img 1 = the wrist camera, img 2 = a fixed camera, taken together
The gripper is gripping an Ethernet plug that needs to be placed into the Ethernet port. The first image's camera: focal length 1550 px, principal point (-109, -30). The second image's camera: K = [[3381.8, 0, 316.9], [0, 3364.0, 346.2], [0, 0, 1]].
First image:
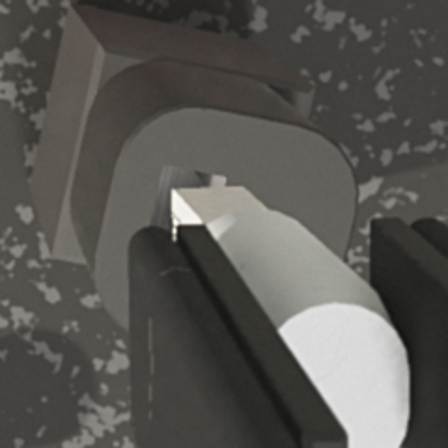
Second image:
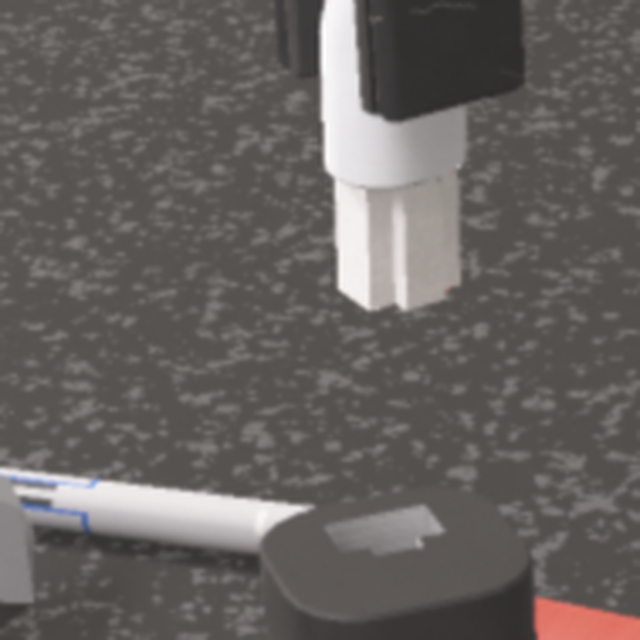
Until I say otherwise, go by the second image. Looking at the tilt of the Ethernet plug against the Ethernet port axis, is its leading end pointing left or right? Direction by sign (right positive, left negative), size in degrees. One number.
-2.0

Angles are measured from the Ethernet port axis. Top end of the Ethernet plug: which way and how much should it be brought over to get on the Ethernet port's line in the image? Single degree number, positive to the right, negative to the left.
-2.0°

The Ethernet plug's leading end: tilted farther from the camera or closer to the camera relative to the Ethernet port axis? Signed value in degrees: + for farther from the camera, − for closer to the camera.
+2.1

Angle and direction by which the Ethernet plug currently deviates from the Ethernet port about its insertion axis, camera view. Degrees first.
13.4° counterclockwise

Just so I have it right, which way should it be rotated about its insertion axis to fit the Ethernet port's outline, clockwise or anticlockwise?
Clockwise

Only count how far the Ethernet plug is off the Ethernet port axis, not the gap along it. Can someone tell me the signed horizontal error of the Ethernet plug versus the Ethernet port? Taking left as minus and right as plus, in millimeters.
+3.6 mm

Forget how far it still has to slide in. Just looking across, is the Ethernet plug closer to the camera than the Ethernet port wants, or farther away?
farther away

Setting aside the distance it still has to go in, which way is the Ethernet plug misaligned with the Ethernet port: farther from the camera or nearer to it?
Farther
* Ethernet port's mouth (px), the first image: (182, 223)
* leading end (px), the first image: (207, 247)
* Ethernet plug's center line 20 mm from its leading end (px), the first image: (267, 316)
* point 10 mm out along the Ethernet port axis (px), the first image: (199, 249)
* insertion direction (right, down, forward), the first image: [0.01, -0.12, 0.99]
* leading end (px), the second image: (399, 288)
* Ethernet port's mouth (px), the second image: (383, 528)
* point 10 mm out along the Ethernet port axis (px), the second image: (377, 449)
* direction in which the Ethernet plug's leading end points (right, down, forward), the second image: [0.04, 0.89, 0.45]
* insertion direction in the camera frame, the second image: [0.07, 0.91, 0.42]
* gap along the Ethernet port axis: 27.4 mm
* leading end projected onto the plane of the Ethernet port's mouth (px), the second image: (414, 507)
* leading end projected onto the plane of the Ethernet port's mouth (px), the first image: (160, 175)
